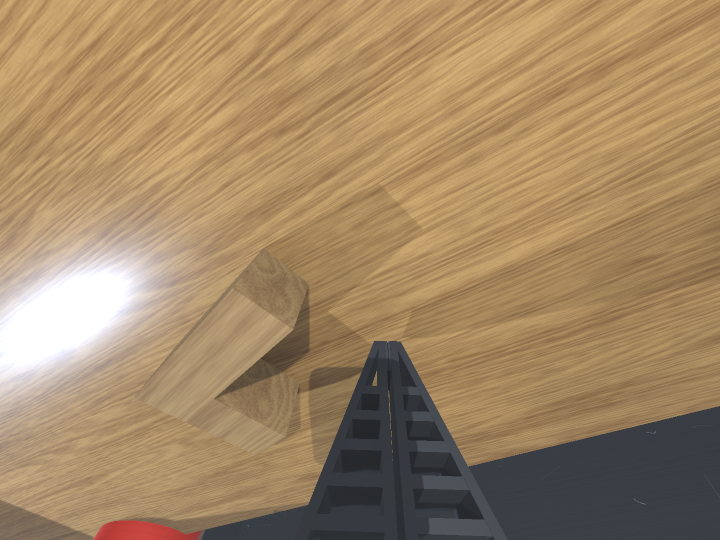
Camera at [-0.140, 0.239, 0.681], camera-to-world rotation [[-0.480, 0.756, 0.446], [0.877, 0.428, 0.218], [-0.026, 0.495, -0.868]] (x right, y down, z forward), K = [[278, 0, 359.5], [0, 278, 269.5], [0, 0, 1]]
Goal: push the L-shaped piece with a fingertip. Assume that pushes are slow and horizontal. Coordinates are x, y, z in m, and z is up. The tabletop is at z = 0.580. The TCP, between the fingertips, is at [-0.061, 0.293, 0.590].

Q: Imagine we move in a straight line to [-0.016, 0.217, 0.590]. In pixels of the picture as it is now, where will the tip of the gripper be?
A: [195, 353]

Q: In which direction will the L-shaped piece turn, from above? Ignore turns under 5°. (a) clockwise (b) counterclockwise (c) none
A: b

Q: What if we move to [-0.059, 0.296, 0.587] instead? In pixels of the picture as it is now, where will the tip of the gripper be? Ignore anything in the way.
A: [388, 352]

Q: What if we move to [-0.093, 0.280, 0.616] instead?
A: [408, 336]

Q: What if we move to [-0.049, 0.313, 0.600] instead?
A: [410, 400]
